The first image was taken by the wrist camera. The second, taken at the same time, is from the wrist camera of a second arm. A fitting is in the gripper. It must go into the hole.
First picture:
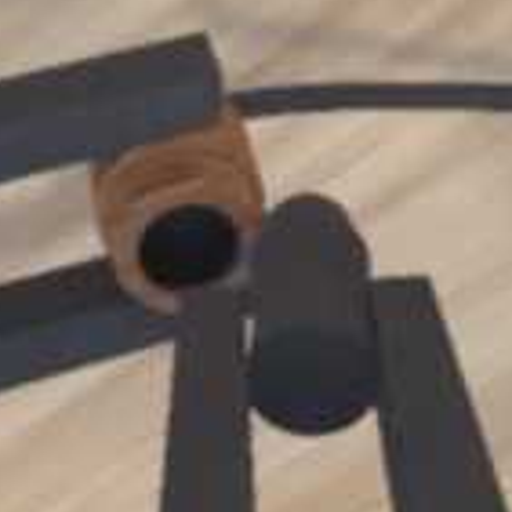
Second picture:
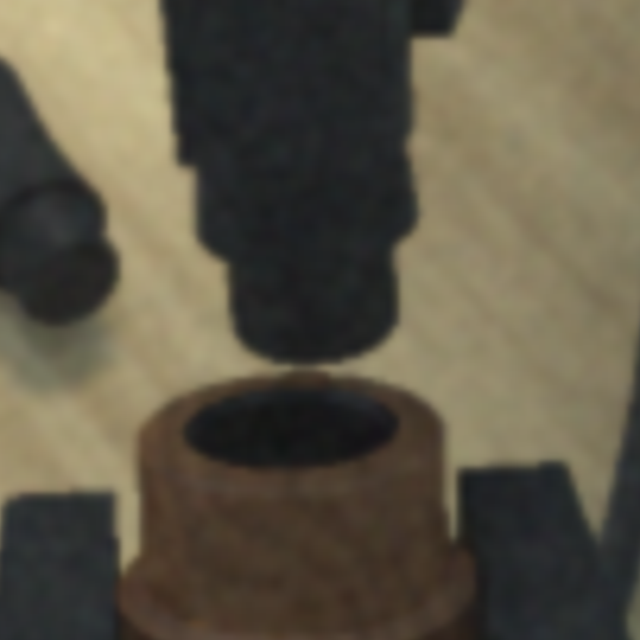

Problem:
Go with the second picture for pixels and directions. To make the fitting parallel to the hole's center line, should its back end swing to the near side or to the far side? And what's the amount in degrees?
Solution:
9 degrees to the far side
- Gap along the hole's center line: 1 mm
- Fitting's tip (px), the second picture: [316, 325]
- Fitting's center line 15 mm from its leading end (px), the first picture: [310, 304]
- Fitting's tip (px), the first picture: [308, 230]
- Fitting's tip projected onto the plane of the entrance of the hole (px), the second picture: [316, 339]
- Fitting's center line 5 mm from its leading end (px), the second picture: [309, 251]
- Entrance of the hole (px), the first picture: [189, 250]
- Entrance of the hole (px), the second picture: [290, 426]
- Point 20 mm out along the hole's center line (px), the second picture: [277, 77]
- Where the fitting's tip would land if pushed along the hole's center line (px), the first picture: [306, 225]
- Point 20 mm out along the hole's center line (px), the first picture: [212, 354]

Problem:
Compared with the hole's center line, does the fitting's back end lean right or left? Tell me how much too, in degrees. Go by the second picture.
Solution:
3 degrees left

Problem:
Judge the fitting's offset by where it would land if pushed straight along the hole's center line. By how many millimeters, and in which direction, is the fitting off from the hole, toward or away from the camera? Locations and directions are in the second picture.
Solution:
13 mm away from the camera
